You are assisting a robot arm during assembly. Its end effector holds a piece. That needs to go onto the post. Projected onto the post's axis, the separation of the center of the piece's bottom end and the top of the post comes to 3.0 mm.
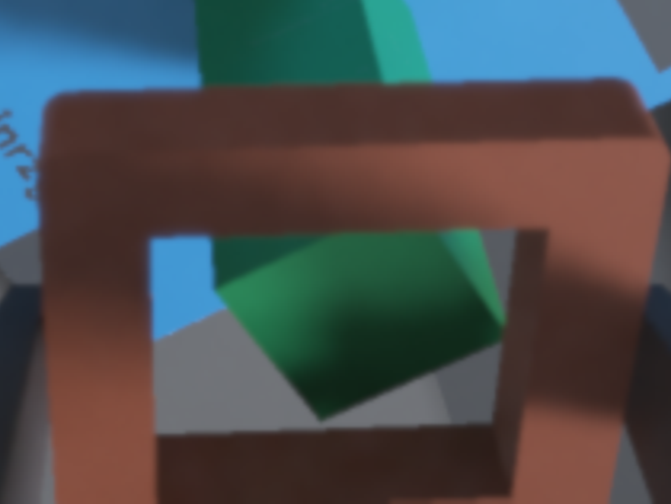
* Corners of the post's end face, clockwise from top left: x=213, y=291, x=412, y=197, x=511, y=338, x=320, y=422
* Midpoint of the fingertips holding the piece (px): x=334, y=334
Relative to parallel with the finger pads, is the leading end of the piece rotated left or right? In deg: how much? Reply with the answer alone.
2° left
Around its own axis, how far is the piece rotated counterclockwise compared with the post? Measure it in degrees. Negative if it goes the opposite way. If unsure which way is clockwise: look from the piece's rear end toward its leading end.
-31
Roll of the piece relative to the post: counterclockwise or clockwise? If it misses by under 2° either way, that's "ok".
Clockwise
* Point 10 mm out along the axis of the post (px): x=388, y=442
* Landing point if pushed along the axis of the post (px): x=325, y=268
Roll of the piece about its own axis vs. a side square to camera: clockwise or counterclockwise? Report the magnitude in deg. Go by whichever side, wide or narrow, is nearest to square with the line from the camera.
9° clockwise
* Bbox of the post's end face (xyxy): [213, 197, 511, 422]
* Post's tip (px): x=364, y=315
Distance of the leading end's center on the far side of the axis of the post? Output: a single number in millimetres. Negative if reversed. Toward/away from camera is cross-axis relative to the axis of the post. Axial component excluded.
-4.8
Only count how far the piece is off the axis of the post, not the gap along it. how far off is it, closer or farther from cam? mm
closer, 4.8 mm
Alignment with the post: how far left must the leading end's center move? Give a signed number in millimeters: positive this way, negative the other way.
-2.1
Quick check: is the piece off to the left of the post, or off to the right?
It's off to the left.
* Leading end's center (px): x=330, y=303
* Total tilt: 0°
